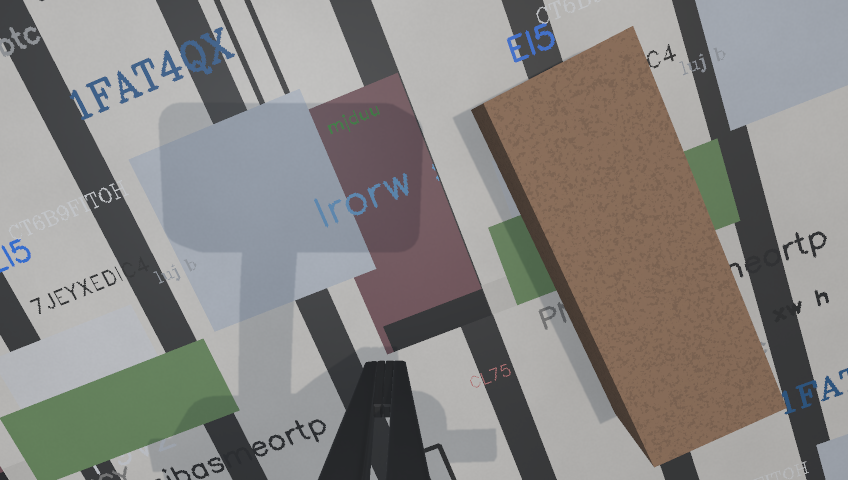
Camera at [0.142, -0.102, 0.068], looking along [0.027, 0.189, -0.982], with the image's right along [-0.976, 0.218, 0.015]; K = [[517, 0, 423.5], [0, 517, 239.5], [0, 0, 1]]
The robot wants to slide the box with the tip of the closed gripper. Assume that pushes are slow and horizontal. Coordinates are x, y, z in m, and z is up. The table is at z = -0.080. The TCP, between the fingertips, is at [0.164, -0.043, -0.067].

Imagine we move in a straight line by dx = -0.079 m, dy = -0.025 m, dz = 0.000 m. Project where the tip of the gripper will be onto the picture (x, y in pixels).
[654, 217]

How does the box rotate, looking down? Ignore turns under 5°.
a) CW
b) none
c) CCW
a

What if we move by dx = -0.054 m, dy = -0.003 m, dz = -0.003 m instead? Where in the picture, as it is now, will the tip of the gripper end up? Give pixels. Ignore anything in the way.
[570, 311]

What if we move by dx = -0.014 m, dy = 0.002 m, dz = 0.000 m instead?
[435, 362]
